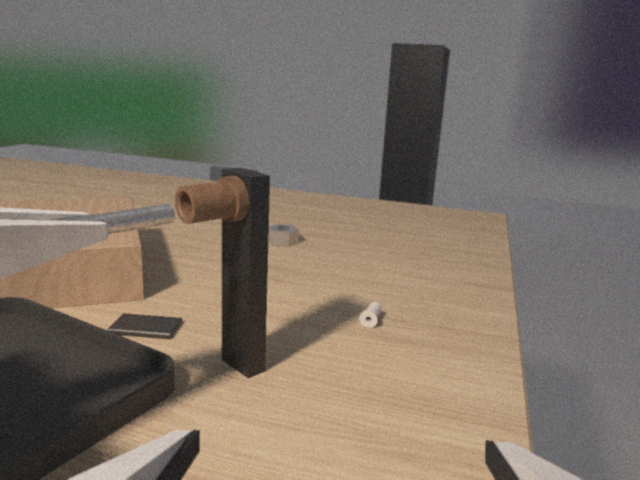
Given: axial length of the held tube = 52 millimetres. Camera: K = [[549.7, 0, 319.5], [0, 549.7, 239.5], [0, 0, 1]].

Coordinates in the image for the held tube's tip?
[170, 213]
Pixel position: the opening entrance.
[184, 205]
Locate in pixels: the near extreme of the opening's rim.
[190, 204]
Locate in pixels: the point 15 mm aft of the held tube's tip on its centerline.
[136, 218]
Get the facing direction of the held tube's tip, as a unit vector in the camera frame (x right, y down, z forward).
[0.72, -0.17, 0.67]
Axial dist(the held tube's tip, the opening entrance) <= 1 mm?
no
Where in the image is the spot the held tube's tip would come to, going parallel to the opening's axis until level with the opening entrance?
[192, 210]
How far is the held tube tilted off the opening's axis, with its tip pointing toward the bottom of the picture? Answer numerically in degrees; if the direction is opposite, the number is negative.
-1
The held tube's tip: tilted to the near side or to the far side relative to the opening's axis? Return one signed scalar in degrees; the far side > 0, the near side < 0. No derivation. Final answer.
0
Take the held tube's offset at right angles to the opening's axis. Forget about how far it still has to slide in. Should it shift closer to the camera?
No
